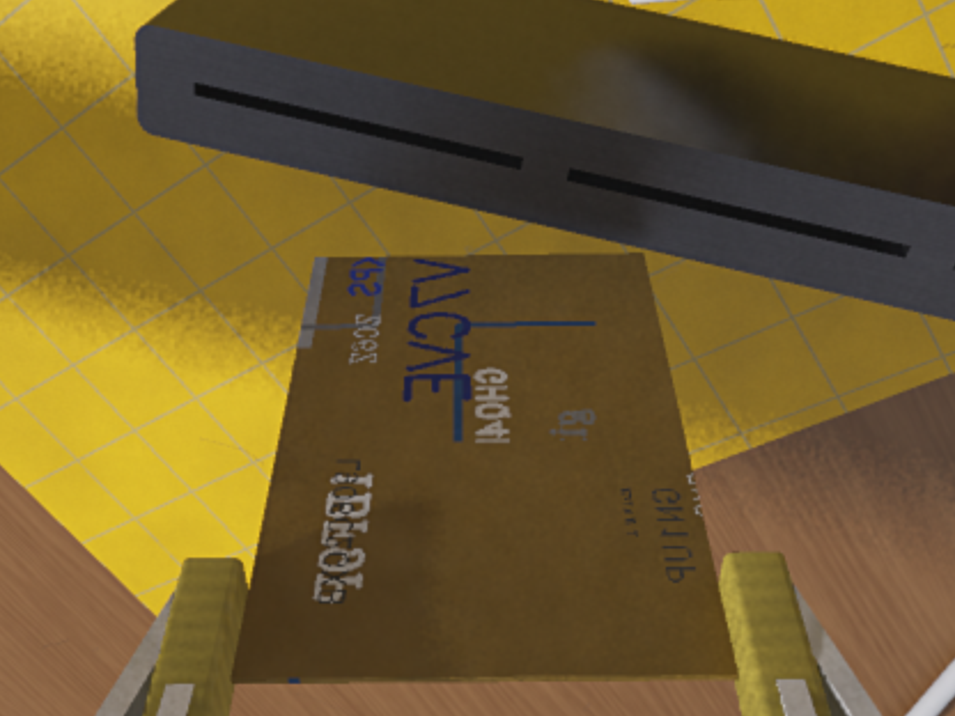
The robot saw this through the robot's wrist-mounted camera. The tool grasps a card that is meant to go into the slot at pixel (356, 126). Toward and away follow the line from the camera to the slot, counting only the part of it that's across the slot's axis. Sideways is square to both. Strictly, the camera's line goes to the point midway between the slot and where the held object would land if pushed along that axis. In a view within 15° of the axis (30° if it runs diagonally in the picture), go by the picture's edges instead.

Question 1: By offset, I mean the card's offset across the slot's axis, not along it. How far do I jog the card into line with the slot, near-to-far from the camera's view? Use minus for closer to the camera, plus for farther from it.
-6.5 mm
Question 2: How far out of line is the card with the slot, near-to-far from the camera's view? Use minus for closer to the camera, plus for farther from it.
+6.5 mm
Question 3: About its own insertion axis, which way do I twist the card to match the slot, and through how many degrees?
Clockwise, through 10 degrees.
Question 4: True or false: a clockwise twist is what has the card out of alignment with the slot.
False
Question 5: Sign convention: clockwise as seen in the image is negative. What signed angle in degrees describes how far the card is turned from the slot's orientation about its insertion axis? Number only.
10
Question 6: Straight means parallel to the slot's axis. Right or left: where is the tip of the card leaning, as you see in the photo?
left
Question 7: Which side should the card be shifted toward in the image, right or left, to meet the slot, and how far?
Left, 27.3 mm
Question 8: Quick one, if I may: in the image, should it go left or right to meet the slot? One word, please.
left
